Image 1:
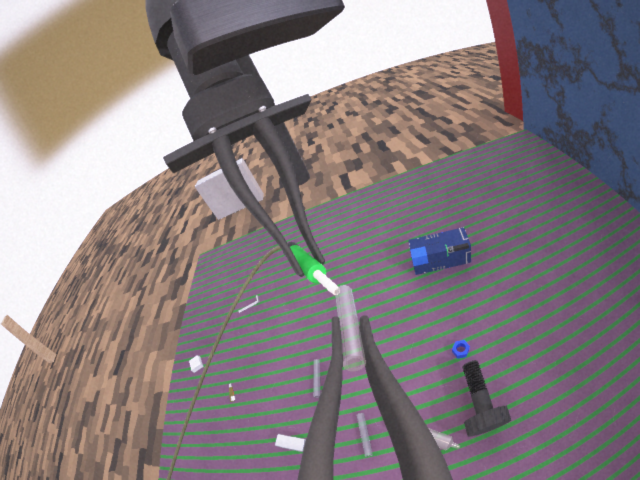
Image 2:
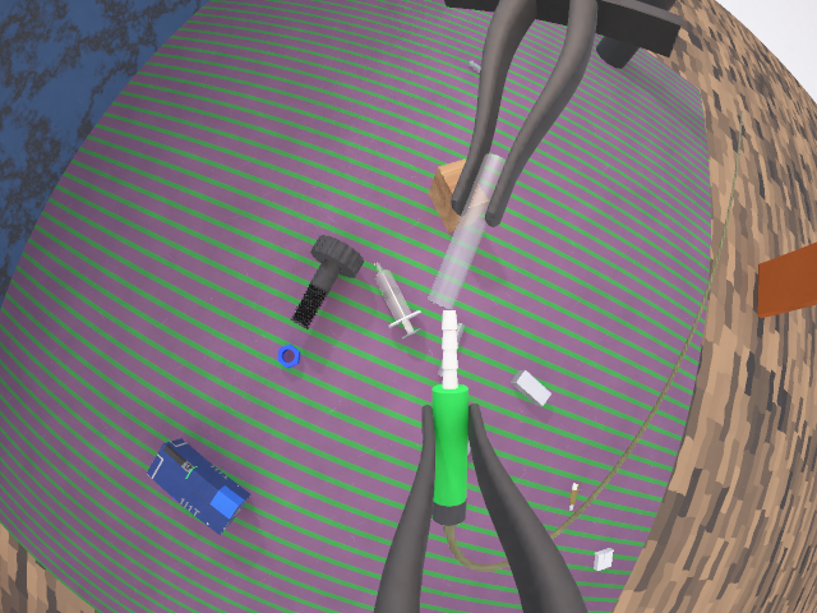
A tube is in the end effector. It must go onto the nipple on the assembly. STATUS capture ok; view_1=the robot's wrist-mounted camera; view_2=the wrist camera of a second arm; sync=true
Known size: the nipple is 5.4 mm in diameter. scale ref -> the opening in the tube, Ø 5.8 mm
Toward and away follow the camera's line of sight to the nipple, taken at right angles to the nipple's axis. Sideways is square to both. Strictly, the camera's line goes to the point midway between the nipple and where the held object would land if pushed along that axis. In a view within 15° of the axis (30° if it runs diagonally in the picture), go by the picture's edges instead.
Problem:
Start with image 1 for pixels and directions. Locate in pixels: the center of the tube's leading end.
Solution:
[343, 292]

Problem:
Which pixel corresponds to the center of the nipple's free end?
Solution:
[336, 291]

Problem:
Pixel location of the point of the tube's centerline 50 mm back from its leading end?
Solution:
[353, 357]

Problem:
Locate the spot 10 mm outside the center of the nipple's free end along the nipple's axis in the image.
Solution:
[345, 299]

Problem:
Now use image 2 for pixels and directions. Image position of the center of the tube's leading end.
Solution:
[439, 305]

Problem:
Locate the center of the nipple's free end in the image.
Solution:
[449, 310]

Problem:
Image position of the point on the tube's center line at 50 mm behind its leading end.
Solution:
[493, 169]

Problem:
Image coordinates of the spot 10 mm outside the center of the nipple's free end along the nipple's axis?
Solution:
[448, 279]

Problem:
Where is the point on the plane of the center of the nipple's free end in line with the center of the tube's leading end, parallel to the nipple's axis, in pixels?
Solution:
[439, 310]

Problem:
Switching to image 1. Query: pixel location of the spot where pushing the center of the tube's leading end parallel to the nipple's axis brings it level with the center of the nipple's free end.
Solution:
[342, 290]

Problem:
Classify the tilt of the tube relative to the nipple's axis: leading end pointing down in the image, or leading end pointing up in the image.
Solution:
up

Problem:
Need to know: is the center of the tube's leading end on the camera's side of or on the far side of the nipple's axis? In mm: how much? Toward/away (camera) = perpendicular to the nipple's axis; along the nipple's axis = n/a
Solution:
far side, 2 mm

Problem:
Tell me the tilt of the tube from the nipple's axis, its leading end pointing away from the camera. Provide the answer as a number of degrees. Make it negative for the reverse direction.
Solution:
13

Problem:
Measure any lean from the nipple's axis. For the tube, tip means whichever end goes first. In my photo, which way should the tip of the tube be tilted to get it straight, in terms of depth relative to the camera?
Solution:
Toward the camera
